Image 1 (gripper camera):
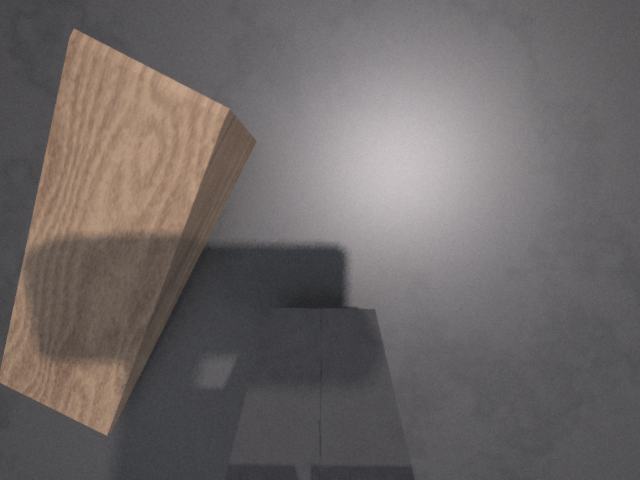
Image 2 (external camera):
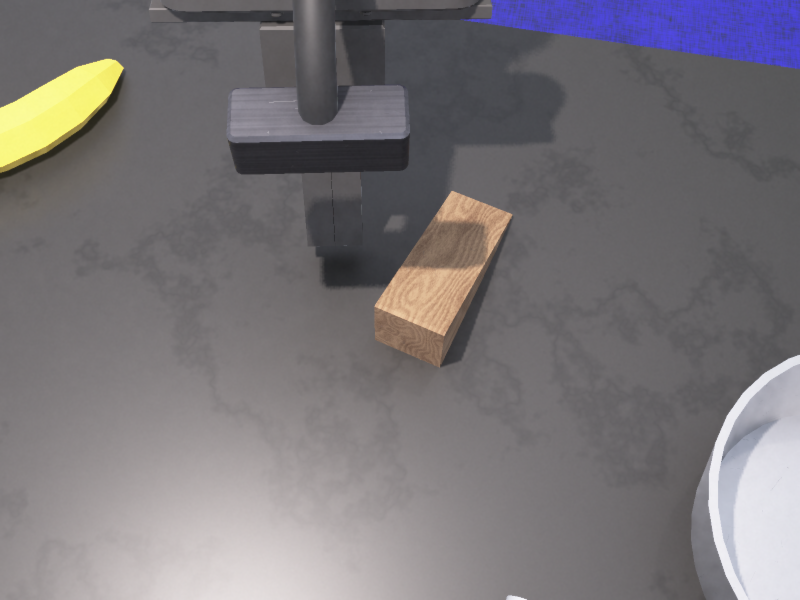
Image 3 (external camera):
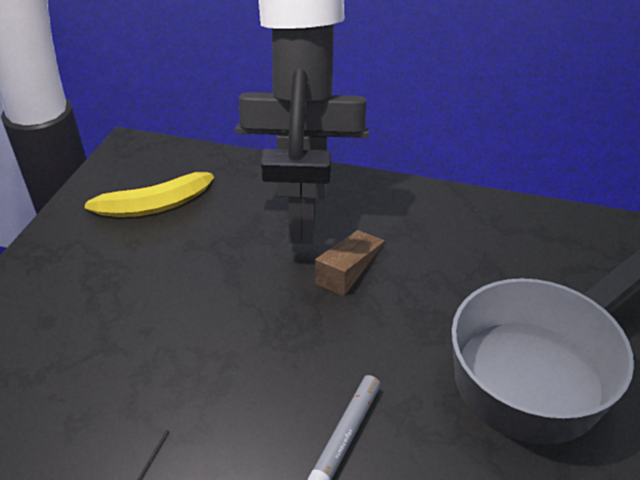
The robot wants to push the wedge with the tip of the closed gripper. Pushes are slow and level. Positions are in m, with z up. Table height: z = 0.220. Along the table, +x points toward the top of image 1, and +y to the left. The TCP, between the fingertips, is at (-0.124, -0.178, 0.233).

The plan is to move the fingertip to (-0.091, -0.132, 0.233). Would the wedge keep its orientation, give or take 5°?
No.
